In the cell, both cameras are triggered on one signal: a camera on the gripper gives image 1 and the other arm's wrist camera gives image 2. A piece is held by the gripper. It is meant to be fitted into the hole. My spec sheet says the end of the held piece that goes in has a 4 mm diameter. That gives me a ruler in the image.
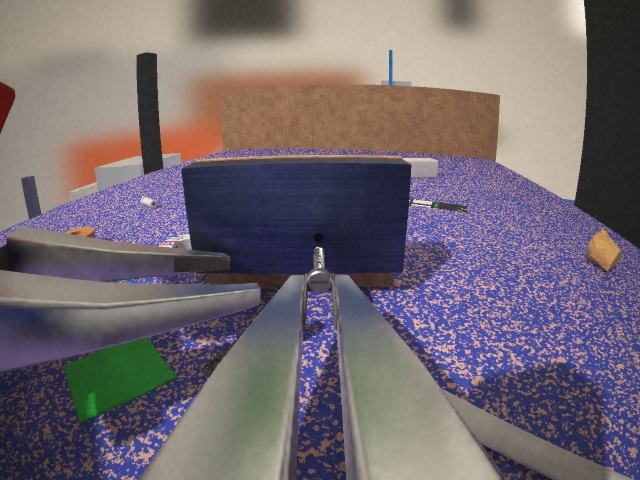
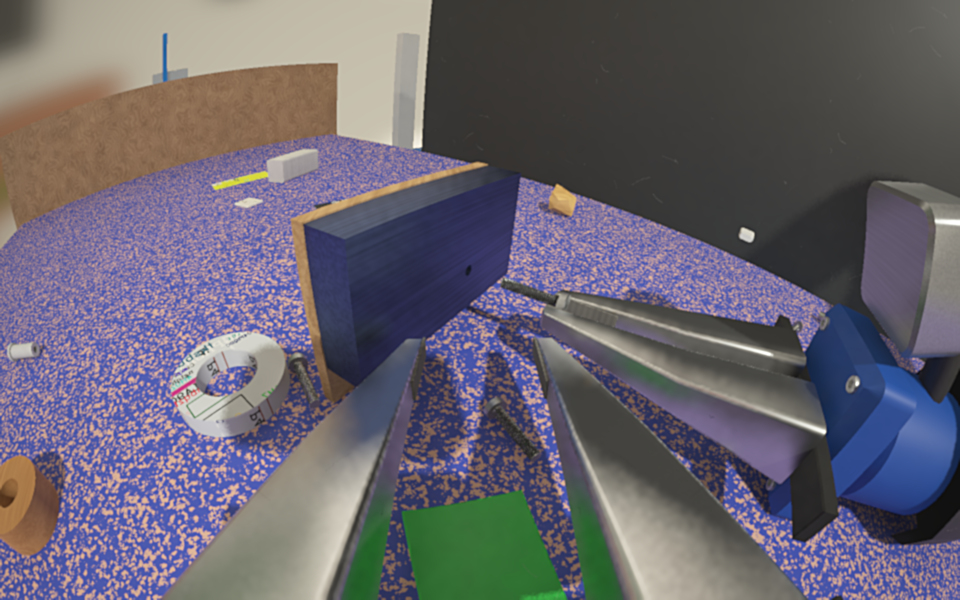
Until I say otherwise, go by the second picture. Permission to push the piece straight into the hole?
Yes. It's lined up and straight, so slide it straight in.
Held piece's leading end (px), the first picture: (319, 251)
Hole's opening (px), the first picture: (319, 238)
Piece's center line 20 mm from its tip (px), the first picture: (319, 277)
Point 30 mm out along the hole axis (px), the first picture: (319, 272)
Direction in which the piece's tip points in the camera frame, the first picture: [-0.01, -0.37, 0.93]
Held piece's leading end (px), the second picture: (502, 282)
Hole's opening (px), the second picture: (468, 270)
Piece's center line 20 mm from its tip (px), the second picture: (556, 301)
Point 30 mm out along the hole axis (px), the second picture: (546, 298)
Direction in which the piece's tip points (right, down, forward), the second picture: [-0.86, -0.33, 0.39]
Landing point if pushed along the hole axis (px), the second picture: (468, 270)
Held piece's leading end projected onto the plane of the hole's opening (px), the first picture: (319, 238)
